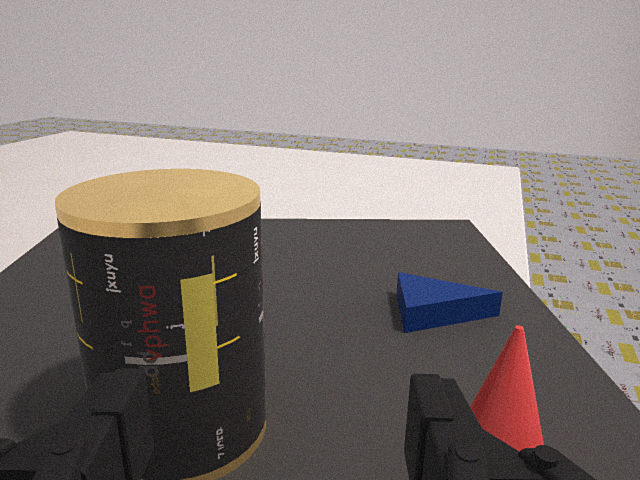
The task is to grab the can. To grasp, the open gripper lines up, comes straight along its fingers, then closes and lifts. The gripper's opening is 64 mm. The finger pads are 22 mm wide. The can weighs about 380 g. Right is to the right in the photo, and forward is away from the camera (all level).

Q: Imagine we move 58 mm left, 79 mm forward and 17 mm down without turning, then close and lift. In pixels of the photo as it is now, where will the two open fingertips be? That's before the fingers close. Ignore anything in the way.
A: (68, 314) and (229, 316)

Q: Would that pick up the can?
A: No

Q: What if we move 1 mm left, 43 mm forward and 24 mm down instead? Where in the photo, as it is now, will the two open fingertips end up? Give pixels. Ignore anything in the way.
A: (192, 385) and (380, 388)

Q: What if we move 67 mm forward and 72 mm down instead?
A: (215, 446) and (369, 449)
